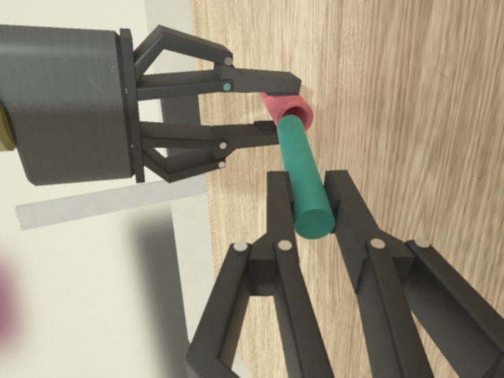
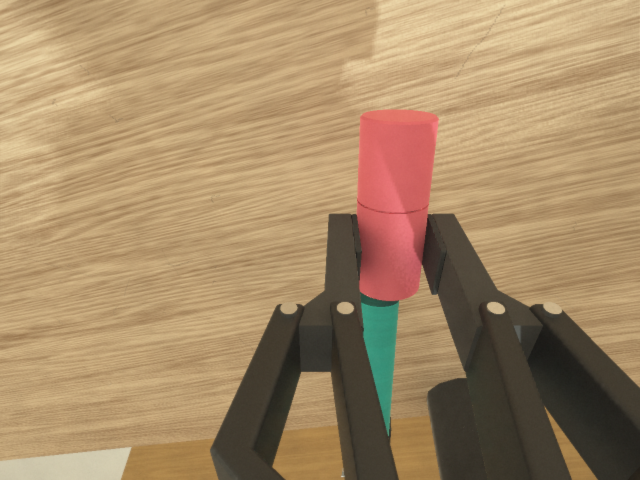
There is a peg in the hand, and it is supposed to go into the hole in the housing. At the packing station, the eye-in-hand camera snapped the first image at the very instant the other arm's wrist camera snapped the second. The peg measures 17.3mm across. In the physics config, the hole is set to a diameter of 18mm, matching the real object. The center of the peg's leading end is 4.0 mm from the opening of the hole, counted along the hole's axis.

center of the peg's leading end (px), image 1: [289, 127]
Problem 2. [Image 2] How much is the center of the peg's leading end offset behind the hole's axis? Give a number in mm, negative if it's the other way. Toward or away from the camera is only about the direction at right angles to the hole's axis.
-4.6
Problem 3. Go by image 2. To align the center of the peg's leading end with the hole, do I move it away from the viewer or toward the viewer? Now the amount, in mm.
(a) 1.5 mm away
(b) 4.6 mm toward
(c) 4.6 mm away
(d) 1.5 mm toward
c
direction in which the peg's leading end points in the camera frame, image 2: [0.01, -0.95, -0.30]
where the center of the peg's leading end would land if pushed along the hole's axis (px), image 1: [288, 124]
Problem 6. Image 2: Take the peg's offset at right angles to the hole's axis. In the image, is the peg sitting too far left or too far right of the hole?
Left
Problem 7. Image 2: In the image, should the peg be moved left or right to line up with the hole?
Right
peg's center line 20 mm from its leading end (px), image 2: [374, 341]
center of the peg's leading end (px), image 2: [377, 297]
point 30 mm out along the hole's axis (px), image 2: [381, 341]
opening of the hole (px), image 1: [294, 119]
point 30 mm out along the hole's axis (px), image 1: [308, 139]
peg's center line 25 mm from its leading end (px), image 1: [294, 144]
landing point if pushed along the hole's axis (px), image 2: [378, 288]
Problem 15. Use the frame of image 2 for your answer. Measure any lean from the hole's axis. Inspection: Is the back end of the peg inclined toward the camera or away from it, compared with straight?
The back end is inclined 9° toward the camera.
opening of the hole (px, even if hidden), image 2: [386, 283]
